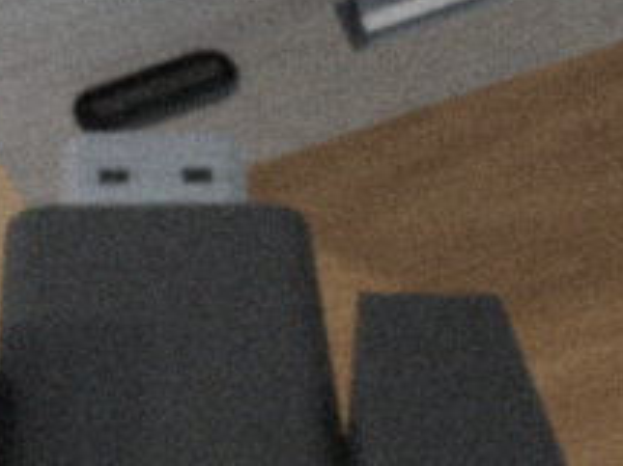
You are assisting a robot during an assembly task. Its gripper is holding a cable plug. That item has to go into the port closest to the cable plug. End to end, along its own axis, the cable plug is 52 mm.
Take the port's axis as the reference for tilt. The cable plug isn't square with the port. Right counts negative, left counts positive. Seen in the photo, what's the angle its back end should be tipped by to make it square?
2.6°
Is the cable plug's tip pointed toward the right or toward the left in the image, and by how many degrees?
Toward the left, 2.6°
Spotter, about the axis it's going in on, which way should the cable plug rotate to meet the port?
Counterclockwise
